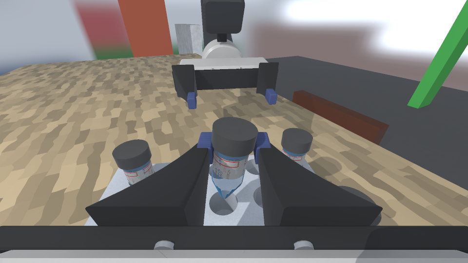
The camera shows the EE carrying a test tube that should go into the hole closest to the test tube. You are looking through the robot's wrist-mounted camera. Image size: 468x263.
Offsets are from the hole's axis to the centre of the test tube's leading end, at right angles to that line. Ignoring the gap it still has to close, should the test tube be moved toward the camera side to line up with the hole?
No
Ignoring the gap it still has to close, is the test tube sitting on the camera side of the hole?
Yes
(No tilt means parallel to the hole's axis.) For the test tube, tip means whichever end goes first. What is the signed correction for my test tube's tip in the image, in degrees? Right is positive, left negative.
7.8°
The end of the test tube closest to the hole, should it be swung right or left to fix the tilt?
It should be swung right.
